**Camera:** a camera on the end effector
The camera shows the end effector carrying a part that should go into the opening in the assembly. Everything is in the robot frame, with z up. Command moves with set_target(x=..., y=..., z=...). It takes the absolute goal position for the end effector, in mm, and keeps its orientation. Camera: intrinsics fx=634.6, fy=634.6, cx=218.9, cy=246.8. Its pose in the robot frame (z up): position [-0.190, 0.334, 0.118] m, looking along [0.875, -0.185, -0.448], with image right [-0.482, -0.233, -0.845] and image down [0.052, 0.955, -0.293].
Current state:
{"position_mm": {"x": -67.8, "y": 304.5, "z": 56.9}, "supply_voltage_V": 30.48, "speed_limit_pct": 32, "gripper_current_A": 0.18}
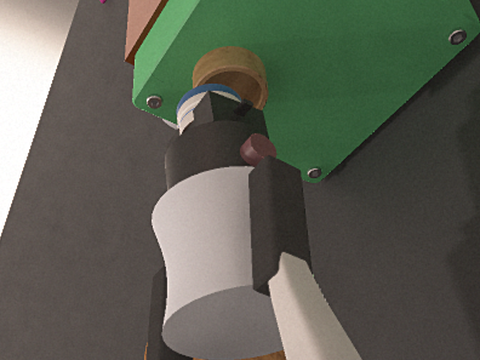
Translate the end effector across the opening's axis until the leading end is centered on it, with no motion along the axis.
set_target(x=-66.7, y=305.1, z=49.0)
